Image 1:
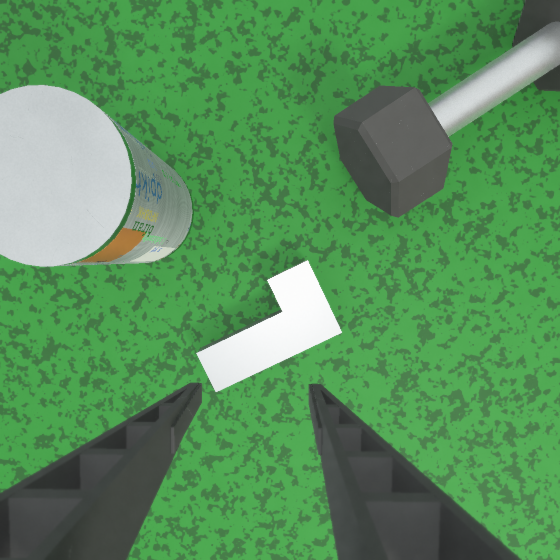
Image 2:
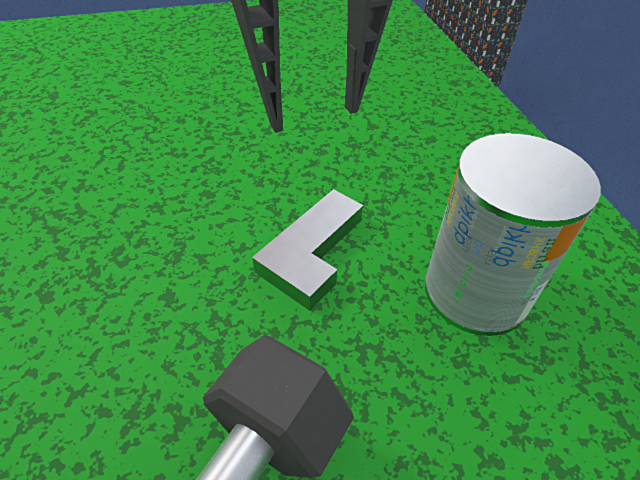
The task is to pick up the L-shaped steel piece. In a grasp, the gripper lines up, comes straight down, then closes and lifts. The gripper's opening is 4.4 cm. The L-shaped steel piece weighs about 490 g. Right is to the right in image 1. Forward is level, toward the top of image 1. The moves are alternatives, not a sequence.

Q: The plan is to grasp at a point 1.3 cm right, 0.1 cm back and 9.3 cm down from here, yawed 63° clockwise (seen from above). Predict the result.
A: The fingers miss it, and close on air.

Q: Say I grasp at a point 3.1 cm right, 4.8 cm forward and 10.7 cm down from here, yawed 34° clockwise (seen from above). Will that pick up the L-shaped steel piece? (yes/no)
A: no

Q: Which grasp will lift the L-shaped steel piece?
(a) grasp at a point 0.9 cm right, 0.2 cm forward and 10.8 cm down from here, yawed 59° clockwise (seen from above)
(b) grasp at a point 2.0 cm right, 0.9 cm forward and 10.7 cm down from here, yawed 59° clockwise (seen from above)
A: (a)
